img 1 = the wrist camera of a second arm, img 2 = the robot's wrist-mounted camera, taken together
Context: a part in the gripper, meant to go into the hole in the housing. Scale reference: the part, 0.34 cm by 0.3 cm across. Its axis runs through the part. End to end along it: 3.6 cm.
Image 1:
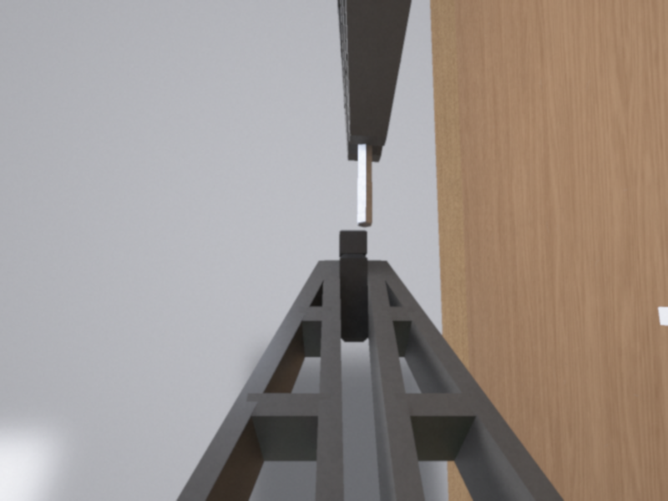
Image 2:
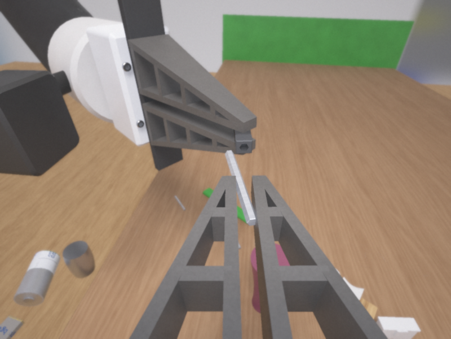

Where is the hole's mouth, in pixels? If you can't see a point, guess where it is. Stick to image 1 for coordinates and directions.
(352, 232)
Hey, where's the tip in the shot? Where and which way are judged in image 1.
(364, 225)
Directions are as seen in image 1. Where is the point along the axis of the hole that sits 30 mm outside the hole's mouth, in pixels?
(351, 109)
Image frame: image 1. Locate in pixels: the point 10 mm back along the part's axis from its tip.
(364, 182)
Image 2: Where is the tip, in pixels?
(229, 153)
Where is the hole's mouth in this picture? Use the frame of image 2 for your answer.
(244, 147)
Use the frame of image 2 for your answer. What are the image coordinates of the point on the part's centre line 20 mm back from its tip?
(240, 185)
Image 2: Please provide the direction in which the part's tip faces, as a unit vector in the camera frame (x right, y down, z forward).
[-0.17, -0.60, 0.78]
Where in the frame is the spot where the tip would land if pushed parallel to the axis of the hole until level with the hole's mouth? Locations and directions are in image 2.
(229, 152)
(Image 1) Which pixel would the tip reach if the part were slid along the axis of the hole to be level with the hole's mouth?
(364, 226)
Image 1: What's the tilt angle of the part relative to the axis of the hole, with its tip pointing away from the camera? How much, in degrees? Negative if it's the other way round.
-9
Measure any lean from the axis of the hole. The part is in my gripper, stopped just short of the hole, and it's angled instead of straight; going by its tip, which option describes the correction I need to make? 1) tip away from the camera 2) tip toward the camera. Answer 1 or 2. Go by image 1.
1
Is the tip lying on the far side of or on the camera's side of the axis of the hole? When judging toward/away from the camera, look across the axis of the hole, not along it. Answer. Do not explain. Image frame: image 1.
camera's side
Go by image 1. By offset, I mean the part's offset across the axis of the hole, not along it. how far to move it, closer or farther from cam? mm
farther, 6 mm
